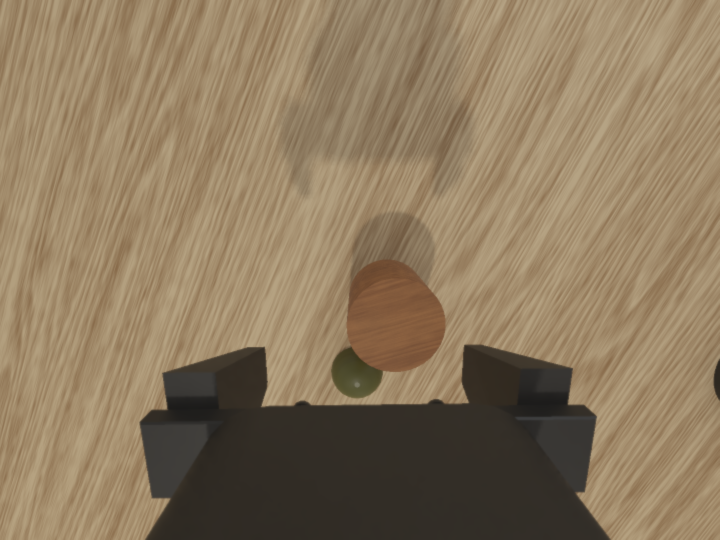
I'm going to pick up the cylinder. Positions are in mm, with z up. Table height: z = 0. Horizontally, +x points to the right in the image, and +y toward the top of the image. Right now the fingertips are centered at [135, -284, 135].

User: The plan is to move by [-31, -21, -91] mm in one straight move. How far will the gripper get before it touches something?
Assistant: About 75 mm

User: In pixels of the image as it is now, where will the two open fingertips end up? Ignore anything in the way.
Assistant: [259, 330] and [375, 328]

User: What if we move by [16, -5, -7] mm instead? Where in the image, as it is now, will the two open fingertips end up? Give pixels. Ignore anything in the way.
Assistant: [308, 367] and [493, 365]

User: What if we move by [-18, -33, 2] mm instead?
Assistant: [227, 439] and [417, 436]

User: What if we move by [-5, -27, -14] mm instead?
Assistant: [267, 403] and [439, 401]

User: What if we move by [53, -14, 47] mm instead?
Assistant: [412, 492] and [698, 488]

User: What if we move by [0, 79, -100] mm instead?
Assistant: [300, 183] and [422, 182]

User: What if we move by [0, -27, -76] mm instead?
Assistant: [300, 346] and [423, 344]

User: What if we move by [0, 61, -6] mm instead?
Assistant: [261, 215] and [467, 214]

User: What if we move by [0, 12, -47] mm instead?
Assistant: [288, 303] and [436, 302]
